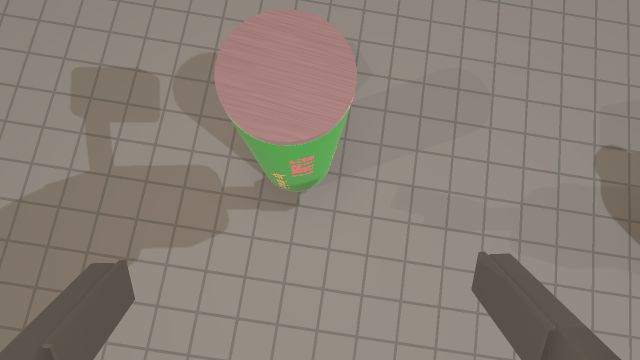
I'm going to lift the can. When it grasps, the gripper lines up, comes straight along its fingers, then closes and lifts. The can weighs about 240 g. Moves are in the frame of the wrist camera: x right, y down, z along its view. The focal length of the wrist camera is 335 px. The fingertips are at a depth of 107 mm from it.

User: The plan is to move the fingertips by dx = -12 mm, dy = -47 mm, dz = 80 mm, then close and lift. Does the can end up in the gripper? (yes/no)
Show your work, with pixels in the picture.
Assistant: Open fingertips: (191, 150) and (388, 148)
Their height above the table: 69 mm
Way in: clear.
The fingers overlap it by 42 mm from their tips.
Width at the pads: 50 mm
Once gripped, the pads press on it about 15° from head-on.
Weight: about 240 g
Center of mass: (293, 130)
The pads can hold that.
Answer: yes
